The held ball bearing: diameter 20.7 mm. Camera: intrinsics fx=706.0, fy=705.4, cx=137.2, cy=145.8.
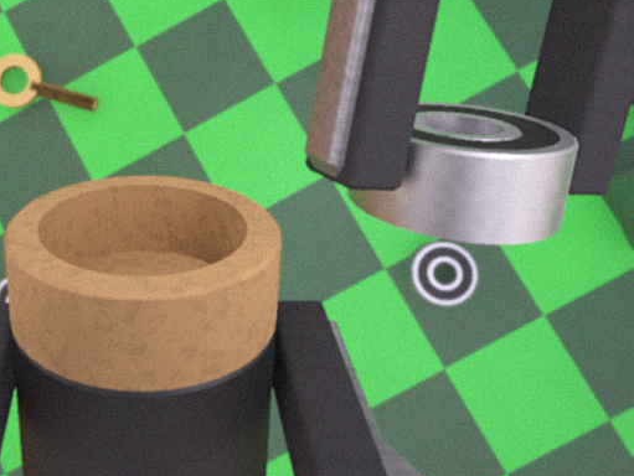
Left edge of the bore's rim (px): [44, 214]
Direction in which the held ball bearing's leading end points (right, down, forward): [-0.02, 0.96, 0.29]
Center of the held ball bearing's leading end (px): [448, 202]
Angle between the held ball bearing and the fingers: 7°
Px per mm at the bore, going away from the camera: 4.7
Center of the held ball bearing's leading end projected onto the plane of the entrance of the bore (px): [447, 209]

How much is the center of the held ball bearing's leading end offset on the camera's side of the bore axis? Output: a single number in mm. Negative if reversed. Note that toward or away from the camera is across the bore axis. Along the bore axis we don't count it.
-10.7
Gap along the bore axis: 0.7 mm

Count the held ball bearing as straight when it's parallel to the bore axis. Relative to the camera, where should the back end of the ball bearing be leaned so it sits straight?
Toward the camera
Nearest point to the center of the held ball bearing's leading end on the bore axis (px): [142, 217]
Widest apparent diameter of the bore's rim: 210 px
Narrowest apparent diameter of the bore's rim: 91 px

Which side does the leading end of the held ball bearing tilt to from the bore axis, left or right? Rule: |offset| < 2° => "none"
none

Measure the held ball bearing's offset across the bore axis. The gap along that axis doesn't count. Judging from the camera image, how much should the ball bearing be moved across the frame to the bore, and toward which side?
30.7 mm toward the left

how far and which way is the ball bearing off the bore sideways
30.7 mm right
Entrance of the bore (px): [142, 224]
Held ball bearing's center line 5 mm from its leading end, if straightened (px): [454, 158]
